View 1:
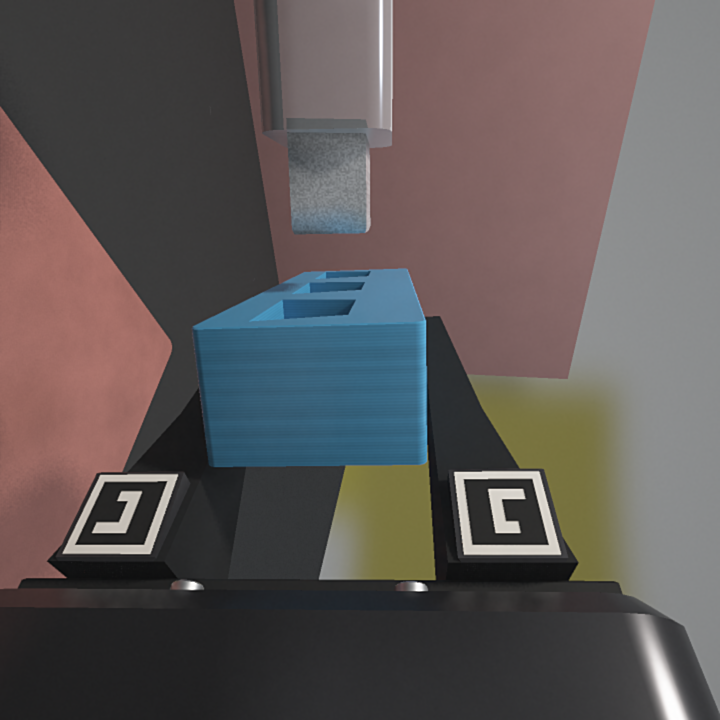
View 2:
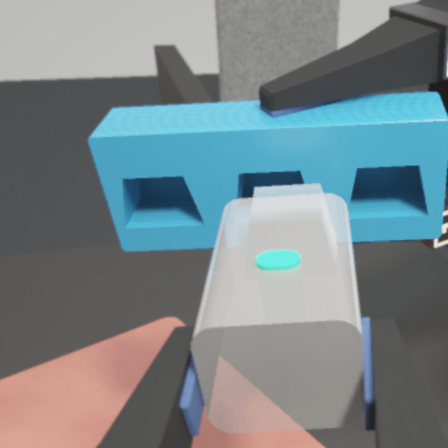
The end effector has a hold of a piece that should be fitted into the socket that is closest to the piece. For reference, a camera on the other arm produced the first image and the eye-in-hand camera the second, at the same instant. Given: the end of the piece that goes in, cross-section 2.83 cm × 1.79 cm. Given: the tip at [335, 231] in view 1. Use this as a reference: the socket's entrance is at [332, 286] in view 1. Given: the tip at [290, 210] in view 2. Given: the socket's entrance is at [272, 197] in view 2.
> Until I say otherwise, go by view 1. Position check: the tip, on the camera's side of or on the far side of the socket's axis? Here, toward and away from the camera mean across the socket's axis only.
Camera's side
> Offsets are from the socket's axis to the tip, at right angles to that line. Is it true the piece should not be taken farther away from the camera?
No
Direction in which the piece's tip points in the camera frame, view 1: [0.01, 0.96, 0.28]
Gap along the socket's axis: 15.5 mm
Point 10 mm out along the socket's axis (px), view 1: [330, 251]
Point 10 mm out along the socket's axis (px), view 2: [270, 211]
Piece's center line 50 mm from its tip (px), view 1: [329, 18]
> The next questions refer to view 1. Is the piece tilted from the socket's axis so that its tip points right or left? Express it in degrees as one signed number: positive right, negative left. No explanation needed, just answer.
-1
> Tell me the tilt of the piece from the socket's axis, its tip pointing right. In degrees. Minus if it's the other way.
-1
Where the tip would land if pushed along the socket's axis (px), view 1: [338, 289]
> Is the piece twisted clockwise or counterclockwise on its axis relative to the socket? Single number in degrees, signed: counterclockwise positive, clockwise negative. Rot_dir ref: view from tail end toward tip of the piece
0
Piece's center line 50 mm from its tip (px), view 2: [286, 296]
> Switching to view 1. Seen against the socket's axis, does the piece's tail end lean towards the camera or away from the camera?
Towards
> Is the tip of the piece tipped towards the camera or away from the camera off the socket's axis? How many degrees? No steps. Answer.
Away, 2°
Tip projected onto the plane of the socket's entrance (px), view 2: [292, 189]
